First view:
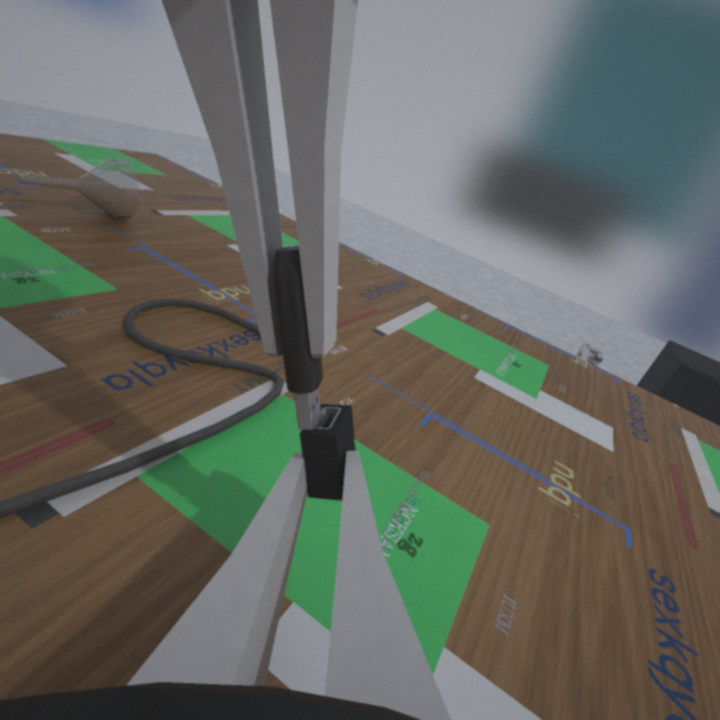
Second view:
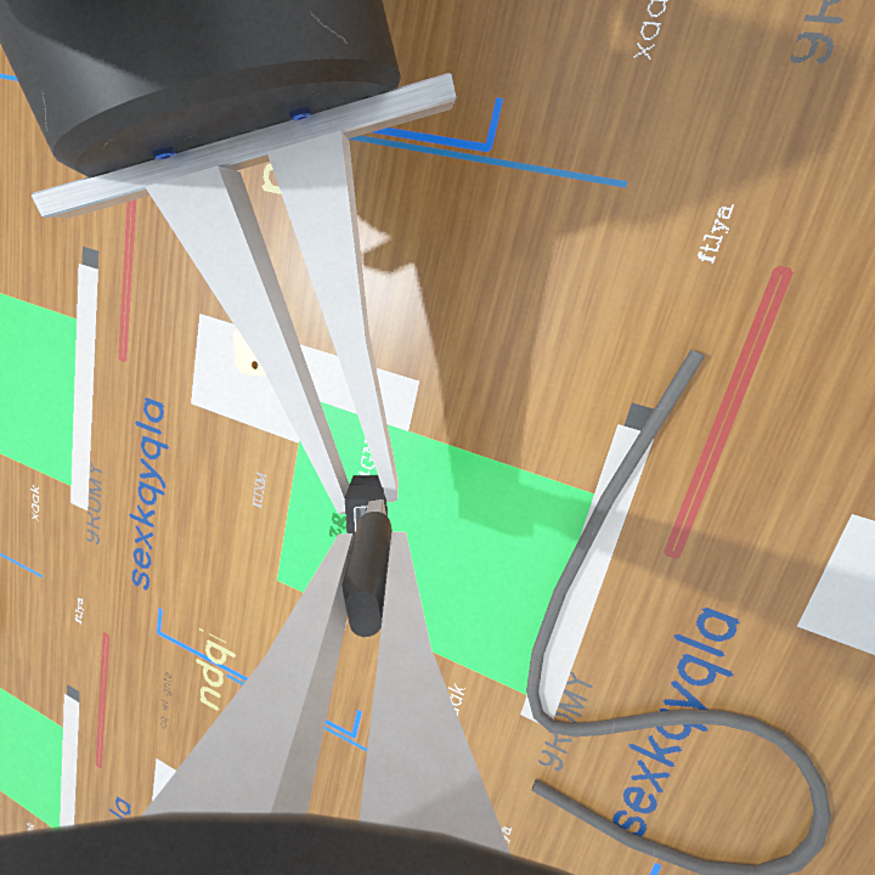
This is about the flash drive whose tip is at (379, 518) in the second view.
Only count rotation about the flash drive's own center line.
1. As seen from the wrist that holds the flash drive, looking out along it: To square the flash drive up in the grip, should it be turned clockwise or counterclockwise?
Clockwise

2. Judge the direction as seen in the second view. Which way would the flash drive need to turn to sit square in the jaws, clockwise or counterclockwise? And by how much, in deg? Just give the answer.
Clockwise, 7.0°

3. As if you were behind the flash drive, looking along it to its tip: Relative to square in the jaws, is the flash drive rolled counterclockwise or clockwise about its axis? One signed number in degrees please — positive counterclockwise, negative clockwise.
7.0
